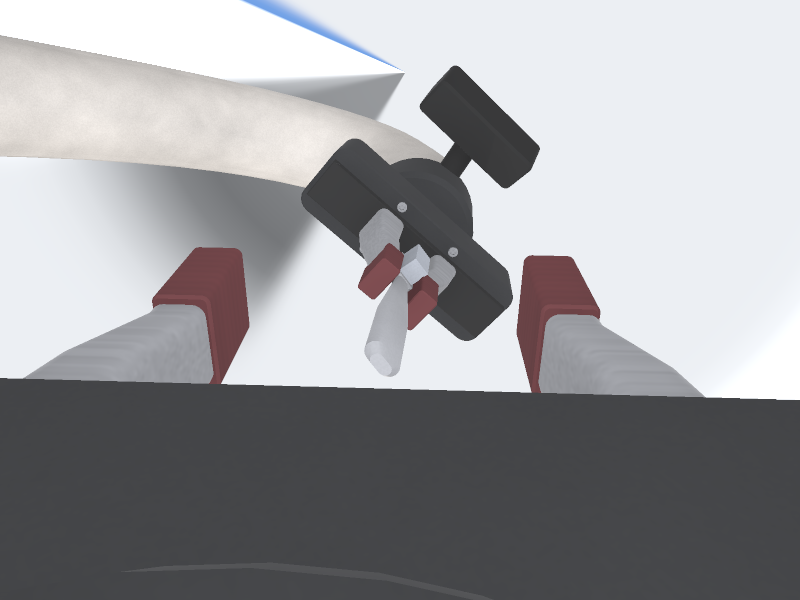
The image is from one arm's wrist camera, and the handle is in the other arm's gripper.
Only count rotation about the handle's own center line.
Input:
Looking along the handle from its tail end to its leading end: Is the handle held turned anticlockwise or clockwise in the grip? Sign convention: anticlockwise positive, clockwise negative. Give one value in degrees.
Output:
12
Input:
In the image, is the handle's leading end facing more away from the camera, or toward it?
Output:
Toward
